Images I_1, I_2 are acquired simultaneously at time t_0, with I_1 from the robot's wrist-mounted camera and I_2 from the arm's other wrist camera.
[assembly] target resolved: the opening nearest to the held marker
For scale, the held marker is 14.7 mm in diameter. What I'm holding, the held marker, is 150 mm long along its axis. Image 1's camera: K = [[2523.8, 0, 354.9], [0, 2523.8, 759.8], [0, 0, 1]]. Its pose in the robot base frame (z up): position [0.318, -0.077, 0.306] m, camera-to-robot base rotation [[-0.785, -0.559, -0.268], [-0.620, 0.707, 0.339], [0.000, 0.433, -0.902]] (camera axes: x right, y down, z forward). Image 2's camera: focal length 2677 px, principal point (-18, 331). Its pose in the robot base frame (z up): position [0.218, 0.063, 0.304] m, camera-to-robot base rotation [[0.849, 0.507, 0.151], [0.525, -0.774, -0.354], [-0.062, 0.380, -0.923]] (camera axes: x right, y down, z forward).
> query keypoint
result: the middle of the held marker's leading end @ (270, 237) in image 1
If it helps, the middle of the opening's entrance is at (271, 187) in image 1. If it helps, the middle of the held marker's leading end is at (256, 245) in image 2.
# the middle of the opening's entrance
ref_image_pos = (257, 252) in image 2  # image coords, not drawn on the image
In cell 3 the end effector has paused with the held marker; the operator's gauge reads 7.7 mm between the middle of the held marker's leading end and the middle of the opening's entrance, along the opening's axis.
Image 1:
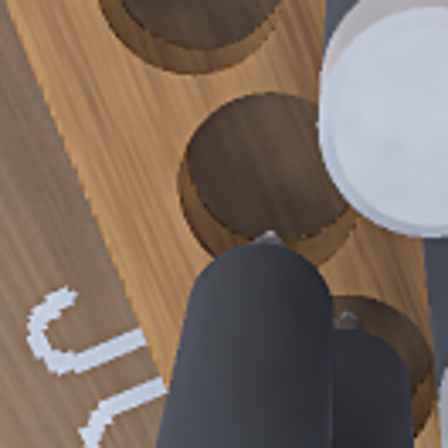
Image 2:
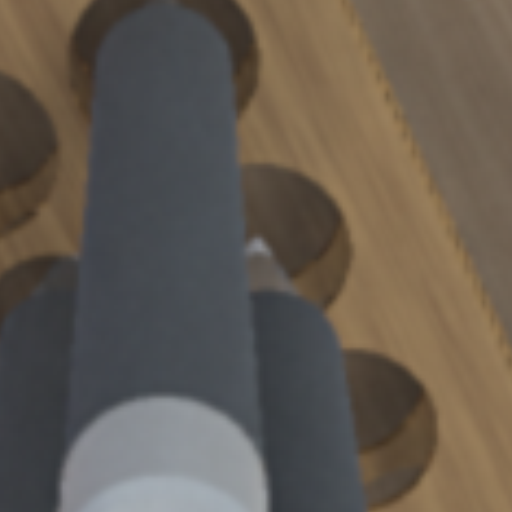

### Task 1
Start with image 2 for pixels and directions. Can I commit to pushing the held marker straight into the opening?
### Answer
No. Move the held marker 3.8 mm away from the camera. Then guide it straight in.
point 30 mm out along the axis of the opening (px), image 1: (262, 254)
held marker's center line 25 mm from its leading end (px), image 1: (263, 297)
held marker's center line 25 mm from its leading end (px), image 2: (264, 333)
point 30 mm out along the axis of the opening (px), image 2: (266, 357)
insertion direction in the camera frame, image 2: [0.06, -0.38, 0.92]
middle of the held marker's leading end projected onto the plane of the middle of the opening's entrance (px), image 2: (253, 220)
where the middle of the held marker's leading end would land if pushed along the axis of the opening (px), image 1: (272, 220)
